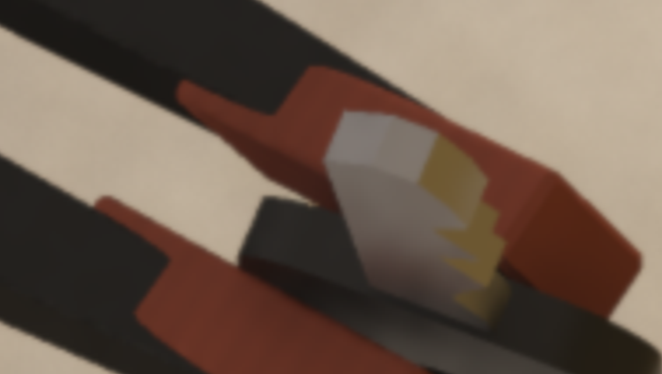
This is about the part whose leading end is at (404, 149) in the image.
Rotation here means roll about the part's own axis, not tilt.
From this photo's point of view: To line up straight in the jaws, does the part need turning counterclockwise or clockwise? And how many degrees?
12 deg clockwise
